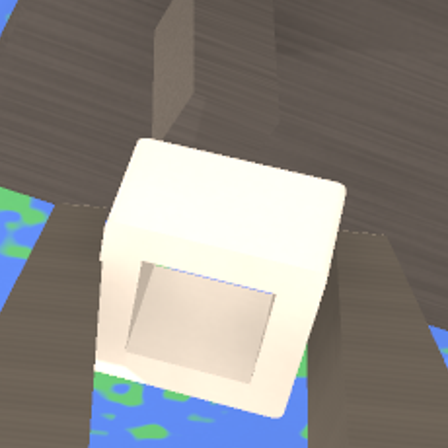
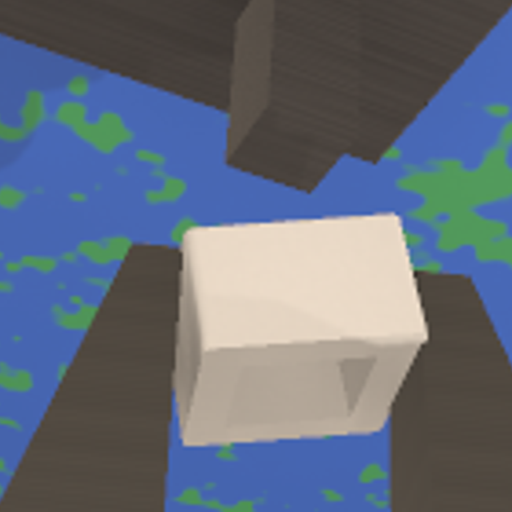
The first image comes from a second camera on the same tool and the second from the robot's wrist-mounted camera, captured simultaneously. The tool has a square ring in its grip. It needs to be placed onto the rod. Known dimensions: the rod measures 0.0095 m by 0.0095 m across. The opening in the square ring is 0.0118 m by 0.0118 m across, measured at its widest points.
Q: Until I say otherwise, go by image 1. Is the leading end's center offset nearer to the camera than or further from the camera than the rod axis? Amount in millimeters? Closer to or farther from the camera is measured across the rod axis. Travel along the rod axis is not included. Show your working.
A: Image 1: leading end at x=223, y=235, rod at x=214, y=139
Image 2: leading end at x=275, y=276, rod at x=289, y=151
Let g be the gap along the axis, d the offset away from image 1's camera, and s the offset to the right in image 1
s ≈ 0.7 mm
In image 1 it looks 9.1 mm out along the axis: 0.69 g + 0.72 d = 9.1
In image 2 it looks 11.6 mm out along the axis: 0.74 g - 0.67 d + 0.04 s = 11.6
Solving: g = 14.5 mm, d = -1.3 mm
Answer: 1.3 mm nearer
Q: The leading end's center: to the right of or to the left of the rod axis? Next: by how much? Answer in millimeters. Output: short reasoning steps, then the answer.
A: Leading end at x=223, y=235, rod at x=214, y=139
Gap along the axis ≈ 14.5 mm
Pushed straight on, it lands at x=221, y=130
Its miss has a component of 7.2 px to the right
Scale that way ≈ 9.99 px/mm
Offset = 7.2 / 9.99 = 0.7 mm
Answer: 0.7 mm right
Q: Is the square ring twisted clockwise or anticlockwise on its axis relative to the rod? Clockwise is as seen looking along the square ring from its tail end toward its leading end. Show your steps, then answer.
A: Across its leading end, its midline runs from x=125, y=211 to x=324, y=260
Matched to the rod, that would run from x=134, y=189 to x=312, y=281
So it's rolled about 18° anticlockwise
Answer: anticlockwise
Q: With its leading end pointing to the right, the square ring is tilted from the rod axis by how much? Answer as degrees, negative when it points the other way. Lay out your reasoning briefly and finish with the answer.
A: Leading end at x=223, y=235
10 mm back along its center line: x=202, y=307
If it were straight, that would be at x=225, y=316
The difference has a component of 22.7 px to the left
At about 11.19 px/mm, that's 22.7 / 11.19 = 2.0 mm
Its tail end leans asin(2.0 / 10) = 12° that way, so its leading end points to the right
Answer: 12
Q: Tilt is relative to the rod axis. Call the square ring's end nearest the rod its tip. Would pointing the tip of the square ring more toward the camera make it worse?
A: No
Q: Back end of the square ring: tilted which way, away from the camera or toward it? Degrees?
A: Toward the camera, 7°
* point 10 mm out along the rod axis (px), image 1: x=215, y=210
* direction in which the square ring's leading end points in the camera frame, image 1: [0.31, -0.70, 0.64]
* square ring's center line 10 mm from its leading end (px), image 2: x=293, y=371
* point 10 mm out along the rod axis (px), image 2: x=285, y=231
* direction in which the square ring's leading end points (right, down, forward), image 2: [-0.09, -0.89, 0.45]
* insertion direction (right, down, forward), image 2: [0.13, -0.85, 0.52]
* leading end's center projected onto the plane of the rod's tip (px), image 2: x=282, y=159
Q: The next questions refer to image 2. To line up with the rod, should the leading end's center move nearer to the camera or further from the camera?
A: nearer
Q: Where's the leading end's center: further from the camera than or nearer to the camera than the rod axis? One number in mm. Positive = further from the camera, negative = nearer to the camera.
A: 1.2
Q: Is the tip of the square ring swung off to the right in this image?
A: No.
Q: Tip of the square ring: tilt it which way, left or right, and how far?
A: 12° to the right
